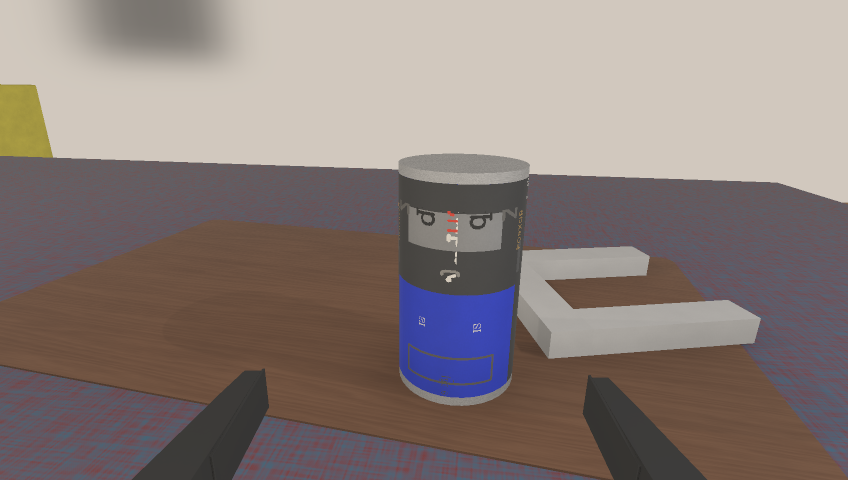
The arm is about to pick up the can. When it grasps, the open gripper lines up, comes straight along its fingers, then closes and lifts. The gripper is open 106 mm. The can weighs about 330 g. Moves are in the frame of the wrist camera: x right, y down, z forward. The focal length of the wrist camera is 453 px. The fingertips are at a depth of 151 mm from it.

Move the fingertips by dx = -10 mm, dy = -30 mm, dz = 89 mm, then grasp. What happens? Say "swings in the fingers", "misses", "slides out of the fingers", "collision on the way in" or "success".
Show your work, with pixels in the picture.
Open fingertips: (305, 276) and (505, 279)
Their height above the table: 62 mm
Way in: a finger hits the can at (509, 302).
Answer: collision on the way in

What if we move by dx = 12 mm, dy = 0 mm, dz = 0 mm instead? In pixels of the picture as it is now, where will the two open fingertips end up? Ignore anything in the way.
(303, 387) and (622, 394)

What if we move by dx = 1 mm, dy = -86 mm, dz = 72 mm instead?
(320, 165) and (535, 168)

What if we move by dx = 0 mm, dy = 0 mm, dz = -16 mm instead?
(248, 405) and (604, 412)

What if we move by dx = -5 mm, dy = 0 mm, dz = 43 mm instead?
(290, 354) and (537, 359)
